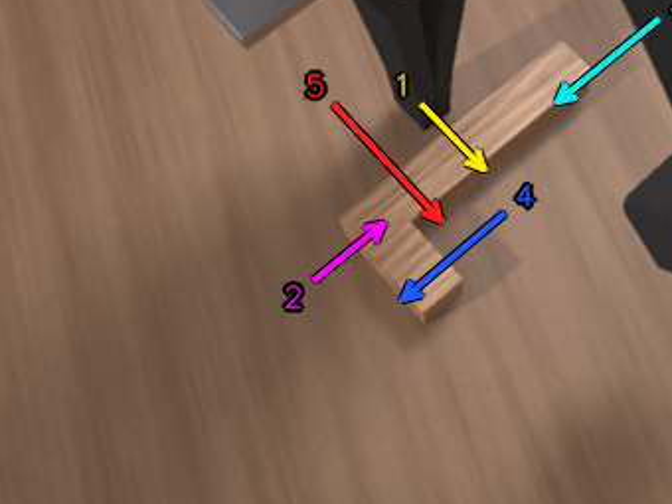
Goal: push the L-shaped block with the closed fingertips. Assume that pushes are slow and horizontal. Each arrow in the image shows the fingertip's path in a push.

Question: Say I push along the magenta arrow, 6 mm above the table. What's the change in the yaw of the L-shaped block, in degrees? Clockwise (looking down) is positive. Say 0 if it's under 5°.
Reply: 0
